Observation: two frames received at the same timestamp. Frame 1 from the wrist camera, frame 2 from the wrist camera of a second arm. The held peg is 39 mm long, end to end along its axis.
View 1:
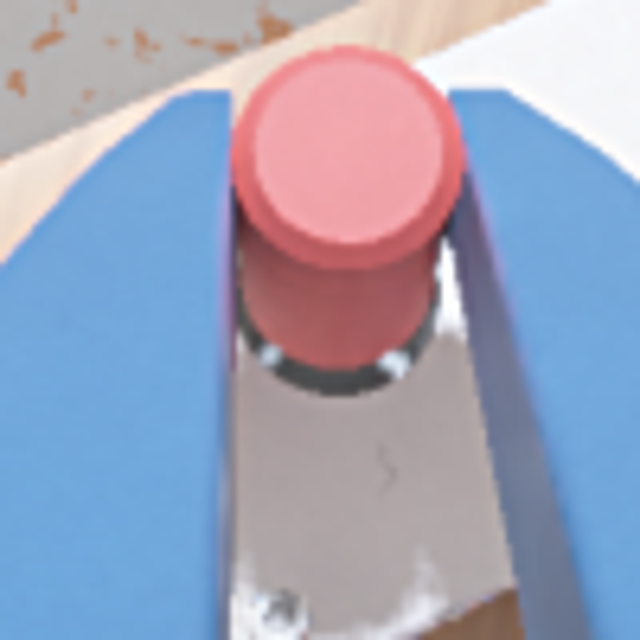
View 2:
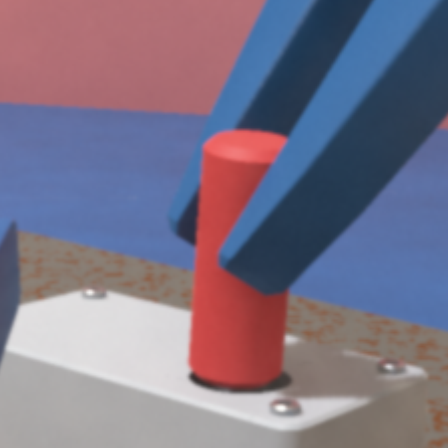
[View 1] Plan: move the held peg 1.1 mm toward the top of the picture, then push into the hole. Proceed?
No. That move goes the wrong way. Tilt the held peg's top 5° to the right, pivoting on its tip. Shift the held peg 1.1 mm toward the bottom of the picture. Then guide it straight in.
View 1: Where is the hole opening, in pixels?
[336, 291]
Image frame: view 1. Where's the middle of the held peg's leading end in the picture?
[336, 276]
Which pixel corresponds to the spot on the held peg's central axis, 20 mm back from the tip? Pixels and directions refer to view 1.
[342, 217]
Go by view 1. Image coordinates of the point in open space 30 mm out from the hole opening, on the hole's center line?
[385, 201]
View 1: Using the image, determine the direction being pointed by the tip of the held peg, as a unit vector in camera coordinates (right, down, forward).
[0.01, 0.31, 0.95]
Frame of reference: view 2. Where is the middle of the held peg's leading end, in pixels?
[234, 374]
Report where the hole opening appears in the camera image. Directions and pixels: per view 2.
[240, 377]
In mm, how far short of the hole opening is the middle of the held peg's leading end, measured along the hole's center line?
0.7 mm
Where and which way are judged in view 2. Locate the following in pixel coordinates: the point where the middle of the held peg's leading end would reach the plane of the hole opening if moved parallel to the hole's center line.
[234, 378]
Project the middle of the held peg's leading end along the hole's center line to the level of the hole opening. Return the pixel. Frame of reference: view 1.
[335, 278]
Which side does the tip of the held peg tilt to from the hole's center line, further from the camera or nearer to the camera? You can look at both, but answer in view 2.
further
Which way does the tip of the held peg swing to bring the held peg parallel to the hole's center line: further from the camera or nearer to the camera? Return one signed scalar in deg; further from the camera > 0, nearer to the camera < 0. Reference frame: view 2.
-5
